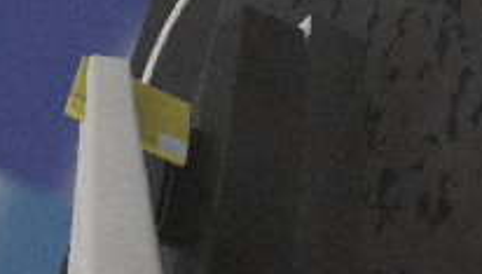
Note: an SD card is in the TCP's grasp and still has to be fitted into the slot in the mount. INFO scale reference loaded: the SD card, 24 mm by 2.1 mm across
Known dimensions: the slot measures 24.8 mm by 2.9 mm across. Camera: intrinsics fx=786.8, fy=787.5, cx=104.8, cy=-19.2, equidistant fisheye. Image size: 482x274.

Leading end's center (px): (187, 134)
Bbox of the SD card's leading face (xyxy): [182, 104, 191, 166]
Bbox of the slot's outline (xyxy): [155, 140, 175, 224]
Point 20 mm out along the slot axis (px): (96, 156)
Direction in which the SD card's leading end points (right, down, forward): [0.90, 0.43, 0.07]
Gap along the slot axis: 0.0011 m
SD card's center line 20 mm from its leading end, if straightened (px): (116, 107)
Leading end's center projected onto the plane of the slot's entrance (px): (191, 135)
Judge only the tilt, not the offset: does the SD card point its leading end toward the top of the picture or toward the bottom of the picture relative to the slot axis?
Down
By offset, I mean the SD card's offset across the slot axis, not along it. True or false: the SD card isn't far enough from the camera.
True
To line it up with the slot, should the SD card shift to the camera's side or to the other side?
the other side
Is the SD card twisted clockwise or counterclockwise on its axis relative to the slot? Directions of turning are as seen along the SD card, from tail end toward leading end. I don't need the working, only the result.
Counterclockwise
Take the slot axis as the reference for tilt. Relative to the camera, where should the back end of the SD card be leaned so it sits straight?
Toward the camera
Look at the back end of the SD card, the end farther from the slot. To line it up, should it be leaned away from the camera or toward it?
Toward it
